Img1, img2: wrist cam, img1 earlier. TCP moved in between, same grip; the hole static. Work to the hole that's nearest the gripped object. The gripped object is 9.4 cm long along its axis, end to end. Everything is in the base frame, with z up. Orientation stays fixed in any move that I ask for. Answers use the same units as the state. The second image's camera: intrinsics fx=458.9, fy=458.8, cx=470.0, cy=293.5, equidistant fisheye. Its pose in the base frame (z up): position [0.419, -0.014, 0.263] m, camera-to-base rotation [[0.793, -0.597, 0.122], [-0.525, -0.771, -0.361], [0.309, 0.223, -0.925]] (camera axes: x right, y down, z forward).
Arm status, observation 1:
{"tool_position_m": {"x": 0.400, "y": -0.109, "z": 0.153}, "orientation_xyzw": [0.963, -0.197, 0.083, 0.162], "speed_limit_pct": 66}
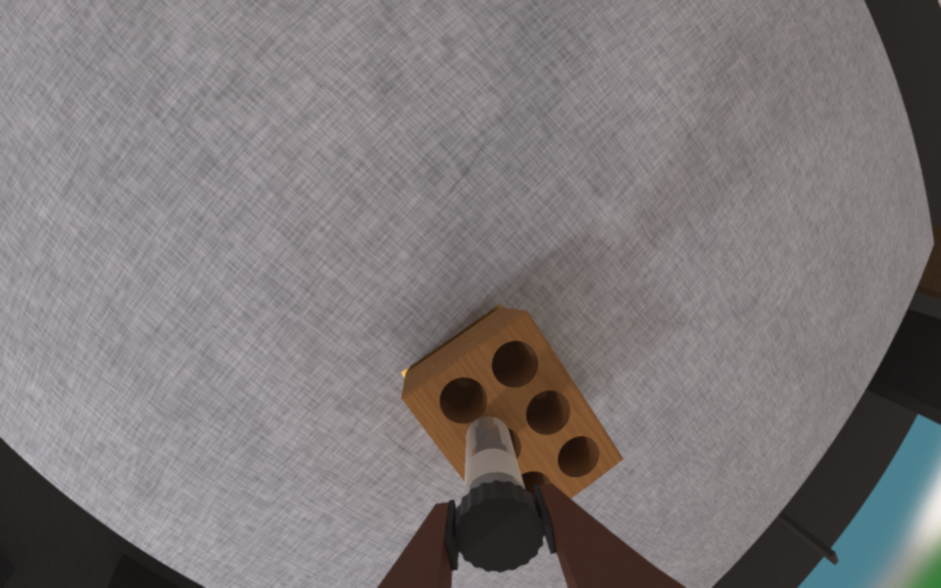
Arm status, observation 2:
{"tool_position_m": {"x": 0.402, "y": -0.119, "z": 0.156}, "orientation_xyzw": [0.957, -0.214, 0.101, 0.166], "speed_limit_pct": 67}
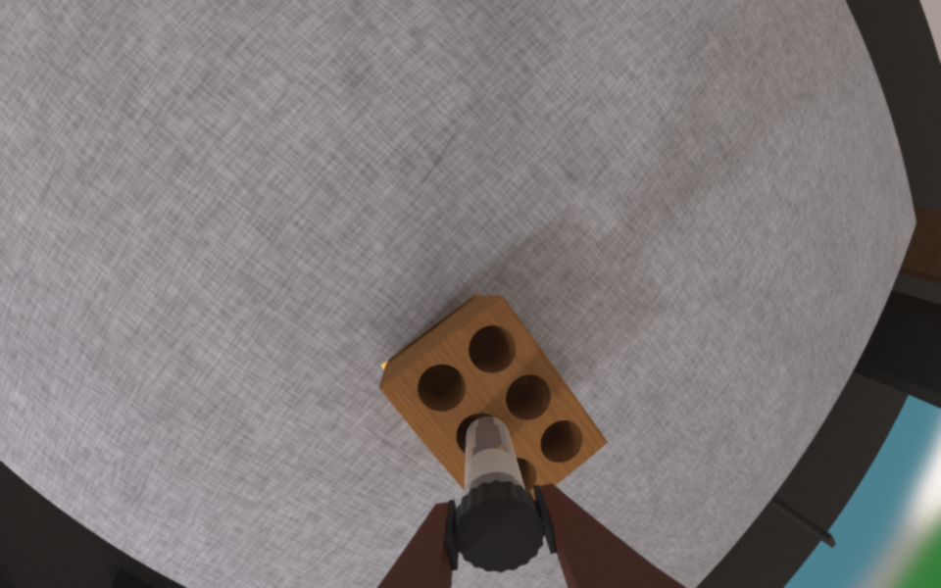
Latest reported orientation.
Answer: [0.957, -0.214, 0.101, 0.166]
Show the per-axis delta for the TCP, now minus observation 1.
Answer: {"x": 0.002, "y": -0.010, "z": 0.003}
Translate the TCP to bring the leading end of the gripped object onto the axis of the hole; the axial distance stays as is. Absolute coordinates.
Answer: {"x": 0.399, "y": -0.118, "z": 0.156}
